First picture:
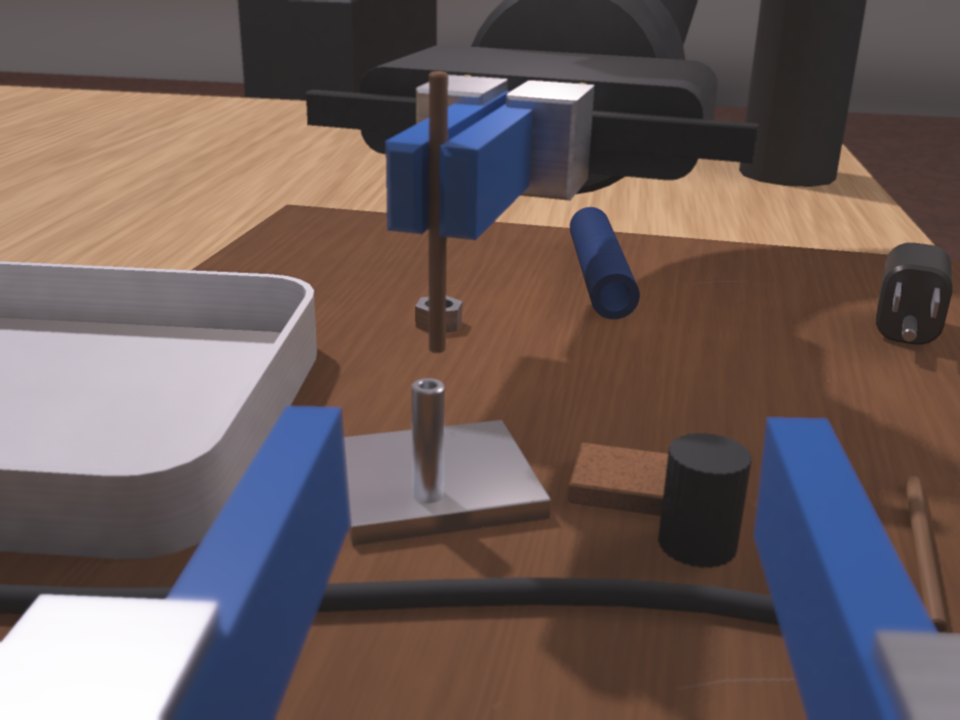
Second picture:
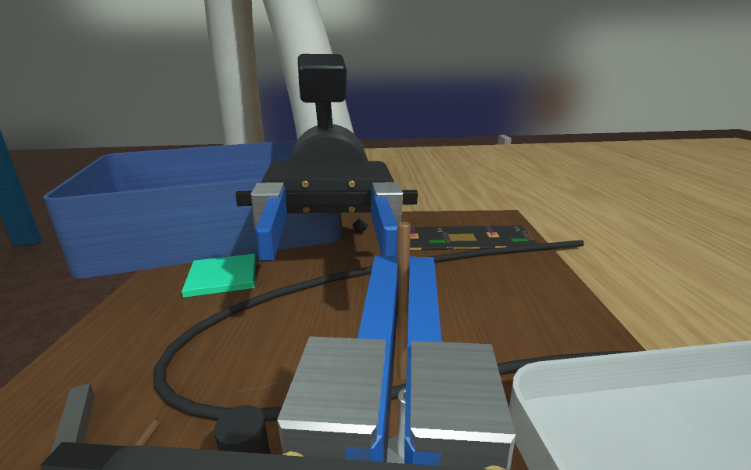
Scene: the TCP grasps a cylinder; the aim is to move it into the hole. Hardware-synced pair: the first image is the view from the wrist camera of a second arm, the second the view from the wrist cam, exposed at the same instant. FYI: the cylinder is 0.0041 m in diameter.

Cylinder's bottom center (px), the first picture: (437, 350)
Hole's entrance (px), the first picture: (428, 384)
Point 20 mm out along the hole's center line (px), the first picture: (428, 308)
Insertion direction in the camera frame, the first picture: [-0.02, 0.91, 0.42]
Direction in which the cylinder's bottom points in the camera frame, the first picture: [-0.02, 0.91, 0.42]
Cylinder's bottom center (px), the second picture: (402, 376)
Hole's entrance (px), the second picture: (408, 395)
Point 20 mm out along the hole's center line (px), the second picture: (408, 355)
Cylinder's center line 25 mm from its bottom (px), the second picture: (403, 323)
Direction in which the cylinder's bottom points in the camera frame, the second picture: [0.02, 0.92, 0.40]
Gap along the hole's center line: 9 mm
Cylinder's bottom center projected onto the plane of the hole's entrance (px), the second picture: (402, 394)
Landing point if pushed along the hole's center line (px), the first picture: (436, 386)

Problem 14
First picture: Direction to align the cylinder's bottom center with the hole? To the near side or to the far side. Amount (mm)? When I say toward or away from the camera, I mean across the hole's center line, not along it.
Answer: 1 mm to the far side

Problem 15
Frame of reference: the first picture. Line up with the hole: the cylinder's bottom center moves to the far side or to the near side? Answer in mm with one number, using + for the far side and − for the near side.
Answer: +1
